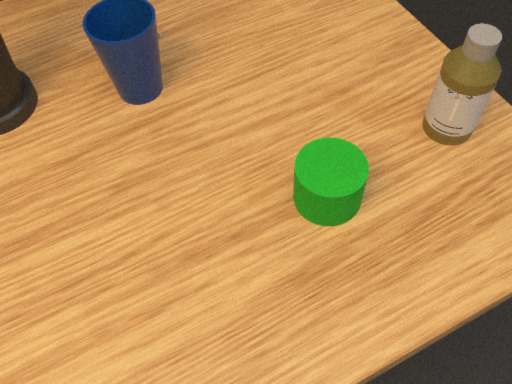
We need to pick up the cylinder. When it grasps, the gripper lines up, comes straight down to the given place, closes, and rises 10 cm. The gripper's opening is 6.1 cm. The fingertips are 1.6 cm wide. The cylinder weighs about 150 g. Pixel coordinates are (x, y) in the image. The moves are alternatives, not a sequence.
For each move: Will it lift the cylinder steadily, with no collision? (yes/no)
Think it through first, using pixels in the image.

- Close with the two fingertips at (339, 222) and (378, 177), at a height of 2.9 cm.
Way in: clear.
The fingers overlap it by 2.1 cm from their tips.
They meet a corner or a slope.
That's too steep for friction to hold.
Answer: no

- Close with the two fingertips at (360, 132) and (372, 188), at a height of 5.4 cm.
Way in: clear.
Between the pads: nothing. They close 0.3 cm short of it.
Answer: no
